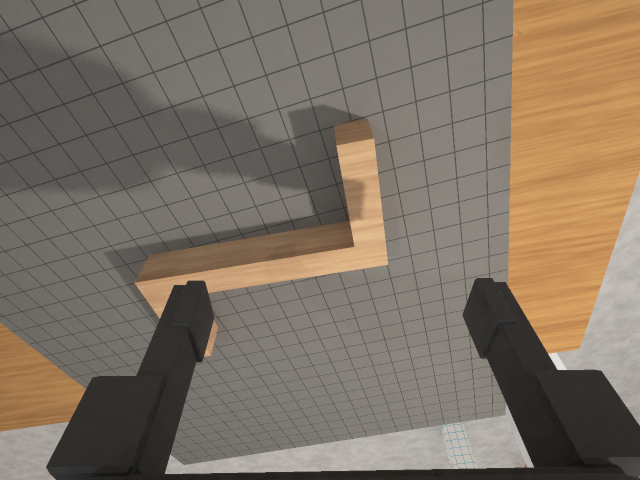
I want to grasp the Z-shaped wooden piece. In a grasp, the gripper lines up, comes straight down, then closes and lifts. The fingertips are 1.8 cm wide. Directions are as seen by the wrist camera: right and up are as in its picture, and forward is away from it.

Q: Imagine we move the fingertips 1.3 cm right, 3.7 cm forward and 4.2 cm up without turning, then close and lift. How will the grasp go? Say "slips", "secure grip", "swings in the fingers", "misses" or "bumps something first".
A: secure grip

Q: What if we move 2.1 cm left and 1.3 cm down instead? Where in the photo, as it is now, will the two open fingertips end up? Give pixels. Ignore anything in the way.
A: (154, 334) and (413, 331)

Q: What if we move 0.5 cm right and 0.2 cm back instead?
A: (222, 300) and (484, 298)

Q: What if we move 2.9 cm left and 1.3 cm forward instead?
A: (149, 294) and (386, 292)

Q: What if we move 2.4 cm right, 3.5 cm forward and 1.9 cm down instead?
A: (281, 328) and (487, 326)

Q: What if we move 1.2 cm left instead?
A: (178, 299) and (436, 297)

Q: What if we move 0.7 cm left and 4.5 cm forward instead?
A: (223, 285) and (419, 283)

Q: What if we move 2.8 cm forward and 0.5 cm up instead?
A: (228, 279) and (443, 277)
